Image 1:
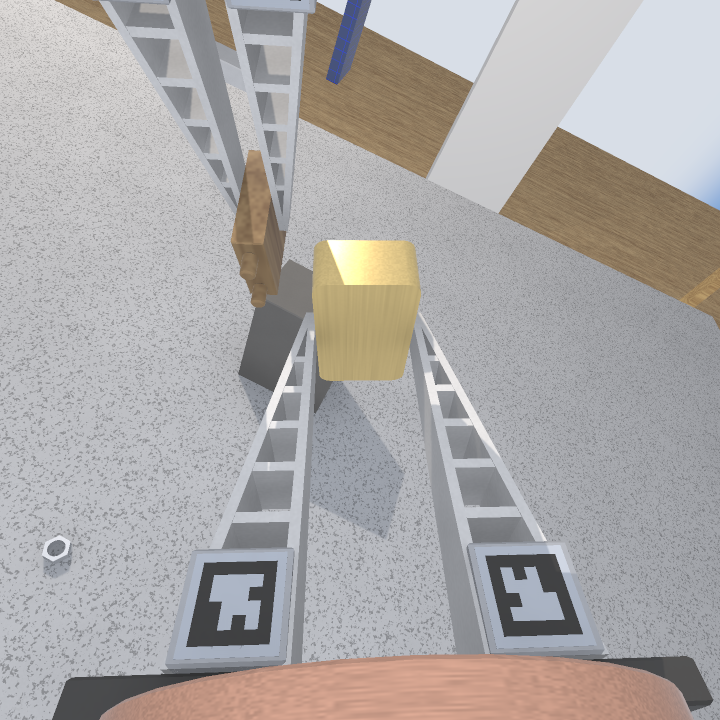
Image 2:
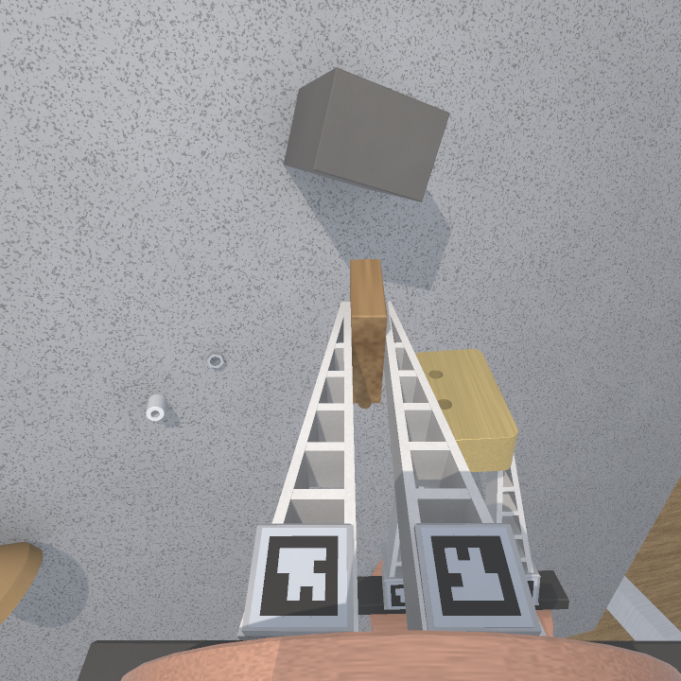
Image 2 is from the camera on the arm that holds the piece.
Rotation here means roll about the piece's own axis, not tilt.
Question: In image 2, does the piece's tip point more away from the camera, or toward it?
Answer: Away
